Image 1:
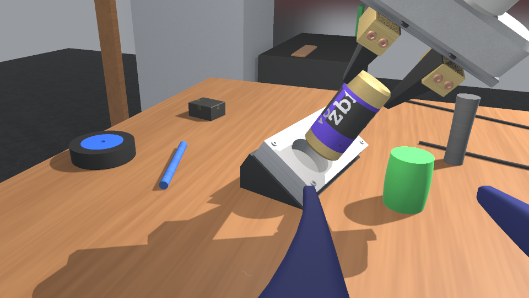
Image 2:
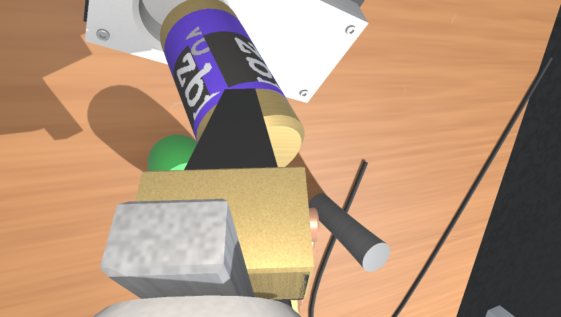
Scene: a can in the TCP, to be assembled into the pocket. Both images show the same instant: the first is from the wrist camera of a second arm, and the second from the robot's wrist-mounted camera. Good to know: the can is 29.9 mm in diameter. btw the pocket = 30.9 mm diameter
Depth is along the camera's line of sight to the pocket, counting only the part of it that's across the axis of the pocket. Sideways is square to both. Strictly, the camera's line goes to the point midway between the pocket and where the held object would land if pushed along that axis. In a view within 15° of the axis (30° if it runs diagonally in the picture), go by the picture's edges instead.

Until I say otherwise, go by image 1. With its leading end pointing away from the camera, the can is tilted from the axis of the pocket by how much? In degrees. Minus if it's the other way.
-13.1
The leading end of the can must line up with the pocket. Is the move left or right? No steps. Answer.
left
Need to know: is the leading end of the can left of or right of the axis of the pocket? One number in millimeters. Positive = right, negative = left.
+2.1
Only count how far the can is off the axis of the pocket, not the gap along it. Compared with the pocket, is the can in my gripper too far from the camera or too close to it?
It's too far from the camera.
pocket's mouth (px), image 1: (311, 153)
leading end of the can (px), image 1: (320, 148)
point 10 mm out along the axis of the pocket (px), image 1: (319, 144)
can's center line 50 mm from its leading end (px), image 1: (364, 93)
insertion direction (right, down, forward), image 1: [-0.48, 0.63, 0.61]
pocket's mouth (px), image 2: (183, 17)
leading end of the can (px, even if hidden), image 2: (200, 33)
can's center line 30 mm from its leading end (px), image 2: (225, 86)
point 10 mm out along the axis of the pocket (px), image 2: (184, 33)
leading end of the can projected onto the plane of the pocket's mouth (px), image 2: (199, 26)
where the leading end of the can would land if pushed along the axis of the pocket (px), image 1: (317, 151)
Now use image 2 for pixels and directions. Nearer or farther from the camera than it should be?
farther
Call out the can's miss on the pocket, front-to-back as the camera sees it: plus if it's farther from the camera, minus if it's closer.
+3.5 mm
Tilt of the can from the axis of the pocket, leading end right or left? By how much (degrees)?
left, 13.4°
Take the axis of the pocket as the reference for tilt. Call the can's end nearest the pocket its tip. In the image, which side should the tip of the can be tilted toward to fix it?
Right
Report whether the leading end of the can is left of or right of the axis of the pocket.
right
